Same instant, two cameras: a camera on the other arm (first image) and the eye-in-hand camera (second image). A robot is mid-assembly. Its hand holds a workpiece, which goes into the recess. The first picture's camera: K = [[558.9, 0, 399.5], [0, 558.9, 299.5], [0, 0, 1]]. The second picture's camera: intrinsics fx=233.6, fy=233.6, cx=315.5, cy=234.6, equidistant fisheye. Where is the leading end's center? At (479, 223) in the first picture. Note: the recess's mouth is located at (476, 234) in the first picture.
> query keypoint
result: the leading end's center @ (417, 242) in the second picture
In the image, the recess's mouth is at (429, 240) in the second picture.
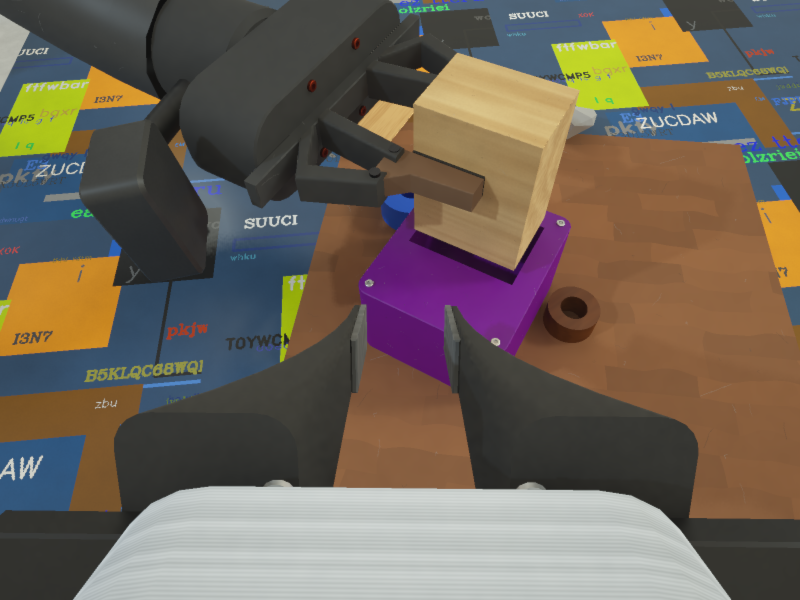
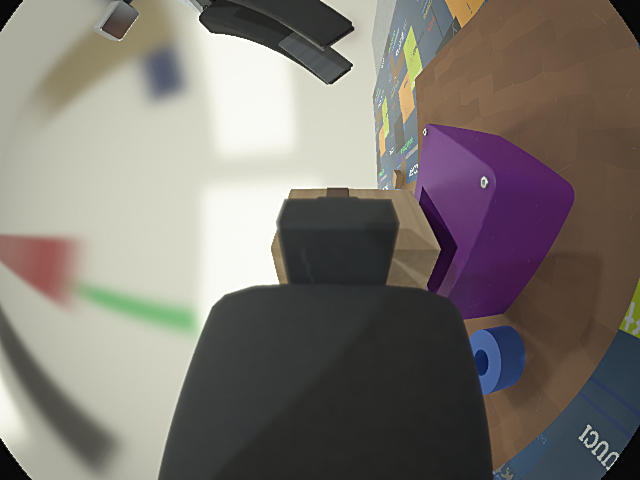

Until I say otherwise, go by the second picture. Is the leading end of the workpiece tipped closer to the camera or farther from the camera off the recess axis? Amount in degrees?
0 degrees
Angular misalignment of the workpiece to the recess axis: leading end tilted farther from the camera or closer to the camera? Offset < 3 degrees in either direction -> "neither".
neither
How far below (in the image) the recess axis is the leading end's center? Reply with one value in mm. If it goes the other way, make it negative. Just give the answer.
1
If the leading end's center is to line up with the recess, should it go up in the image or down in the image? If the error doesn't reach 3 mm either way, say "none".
none
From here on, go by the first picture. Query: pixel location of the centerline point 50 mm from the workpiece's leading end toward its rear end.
(490, 142)
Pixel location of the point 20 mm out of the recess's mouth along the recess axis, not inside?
(480, 206)
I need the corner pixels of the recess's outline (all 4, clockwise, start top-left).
(445, 189), (544, 227), (512, 285), (408, 240)
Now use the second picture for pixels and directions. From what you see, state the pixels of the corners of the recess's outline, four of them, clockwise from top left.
(422, 185), (458, 246), (431, 302), (410, 237)
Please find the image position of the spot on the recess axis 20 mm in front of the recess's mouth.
(395, 240)
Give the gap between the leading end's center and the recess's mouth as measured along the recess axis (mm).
7 mm
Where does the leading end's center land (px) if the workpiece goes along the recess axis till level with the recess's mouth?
(428, 242)
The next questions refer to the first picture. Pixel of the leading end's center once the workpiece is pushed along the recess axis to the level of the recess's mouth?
(478, 232)
